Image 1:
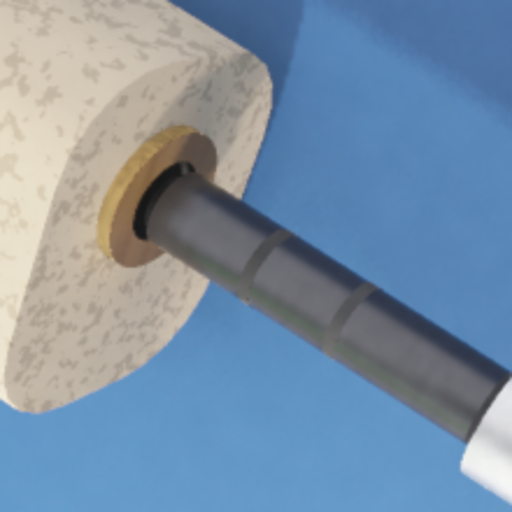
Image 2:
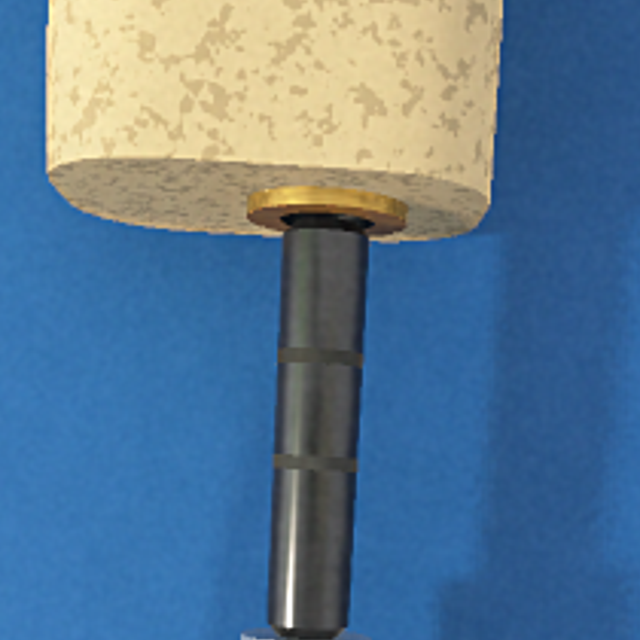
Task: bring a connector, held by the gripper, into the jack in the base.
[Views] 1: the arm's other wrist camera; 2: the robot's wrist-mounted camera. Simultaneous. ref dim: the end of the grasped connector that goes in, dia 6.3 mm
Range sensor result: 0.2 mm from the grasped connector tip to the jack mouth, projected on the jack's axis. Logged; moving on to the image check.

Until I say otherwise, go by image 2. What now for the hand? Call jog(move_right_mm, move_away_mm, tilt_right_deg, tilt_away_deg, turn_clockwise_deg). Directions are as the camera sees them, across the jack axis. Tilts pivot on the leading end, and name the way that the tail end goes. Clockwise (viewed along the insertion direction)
jog(0.0, 0.0, 0, 0, 0)
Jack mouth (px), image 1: [164, 200]
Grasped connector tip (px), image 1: [166, 202]
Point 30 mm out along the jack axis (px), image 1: [499, 412]
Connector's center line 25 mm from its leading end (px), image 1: [443, 379]
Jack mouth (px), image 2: [327, 221]
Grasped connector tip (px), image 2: [326, 223]
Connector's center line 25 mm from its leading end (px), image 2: [310, 570]
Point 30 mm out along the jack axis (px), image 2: [309, 634]
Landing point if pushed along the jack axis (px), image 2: [326, 221]
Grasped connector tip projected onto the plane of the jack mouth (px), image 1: [164, 201]
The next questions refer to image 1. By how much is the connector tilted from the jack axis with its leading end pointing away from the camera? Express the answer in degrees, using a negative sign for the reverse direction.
0
